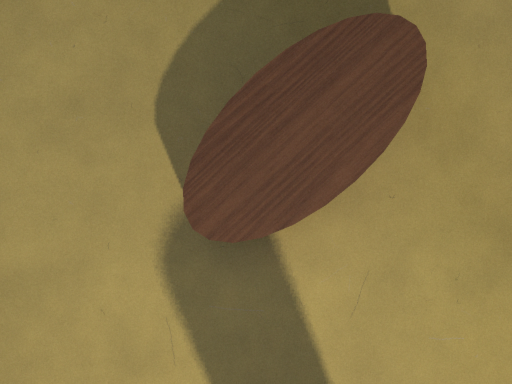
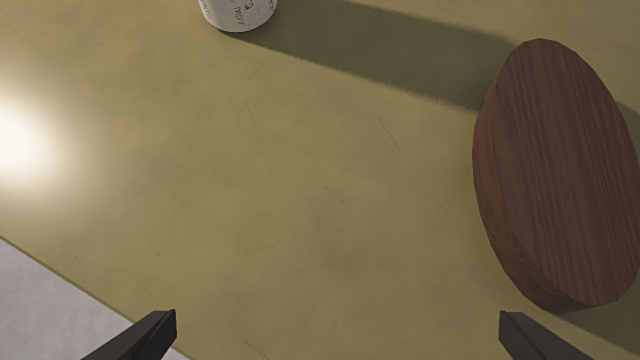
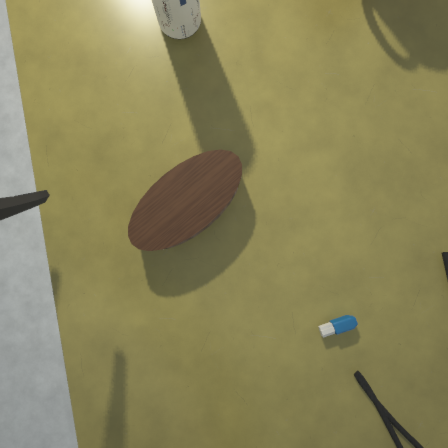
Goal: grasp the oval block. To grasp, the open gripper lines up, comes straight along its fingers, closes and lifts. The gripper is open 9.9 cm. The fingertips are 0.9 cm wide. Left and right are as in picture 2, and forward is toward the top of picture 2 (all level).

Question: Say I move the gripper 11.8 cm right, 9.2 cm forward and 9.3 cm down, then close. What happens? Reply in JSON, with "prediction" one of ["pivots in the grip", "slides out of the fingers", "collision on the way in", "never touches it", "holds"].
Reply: {"prediction": "holds"}

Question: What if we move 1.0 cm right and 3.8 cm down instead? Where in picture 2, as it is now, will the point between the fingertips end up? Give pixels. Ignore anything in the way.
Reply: (362, 331)

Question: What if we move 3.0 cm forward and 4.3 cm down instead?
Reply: (334, 258)
